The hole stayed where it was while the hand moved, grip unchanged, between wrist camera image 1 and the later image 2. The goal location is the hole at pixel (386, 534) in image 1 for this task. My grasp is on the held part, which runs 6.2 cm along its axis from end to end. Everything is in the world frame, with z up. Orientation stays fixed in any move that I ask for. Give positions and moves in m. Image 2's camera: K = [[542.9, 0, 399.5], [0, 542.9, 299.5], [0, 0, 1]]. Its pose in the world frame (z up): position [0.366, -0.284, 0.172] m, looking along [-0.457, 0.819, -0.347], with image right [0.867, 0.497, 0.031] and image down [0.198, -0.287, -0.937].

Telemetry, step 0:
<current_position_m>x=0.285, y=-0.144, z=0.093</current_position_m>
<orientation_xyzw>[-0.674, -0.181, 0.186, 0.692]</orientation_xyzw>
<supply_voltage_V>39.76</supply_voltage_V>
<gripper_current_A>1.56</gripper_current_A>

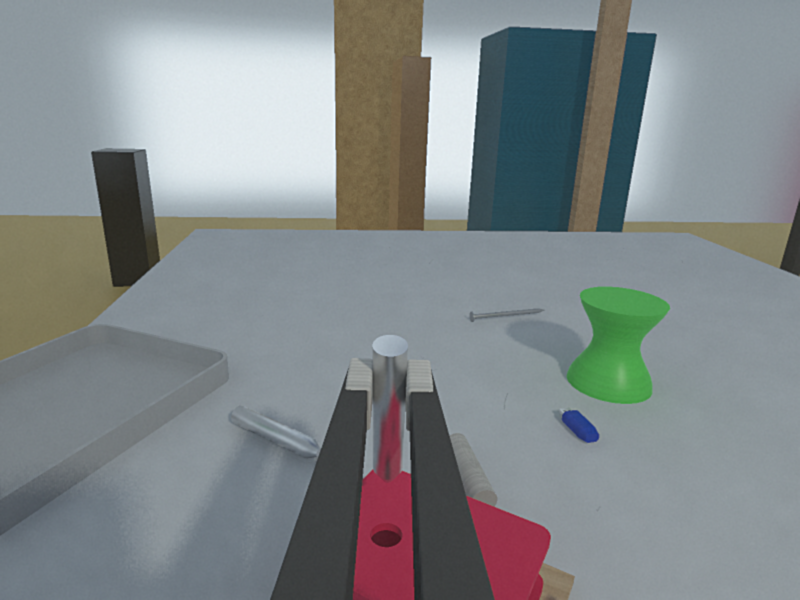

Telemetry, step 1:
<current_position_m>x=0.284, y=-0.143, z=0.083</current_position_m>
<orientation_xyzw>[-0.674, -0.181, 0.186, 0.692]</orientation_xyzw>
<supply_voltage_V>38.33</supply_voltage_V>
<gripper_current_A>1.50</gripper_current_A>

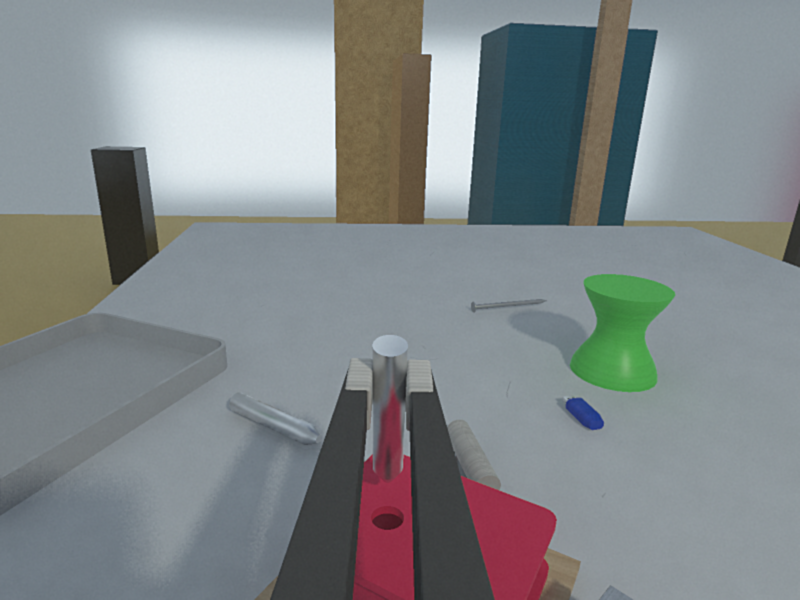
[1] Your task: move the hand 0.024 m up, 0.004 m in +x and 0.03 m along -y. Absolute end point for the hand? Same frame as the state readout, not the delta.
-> x=0.288, y=-0.173, z=0.107
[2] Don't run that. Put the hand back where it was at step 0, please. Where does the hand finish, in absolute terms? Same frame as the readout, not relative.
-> x=0.285, y=-0.144, z=0.093
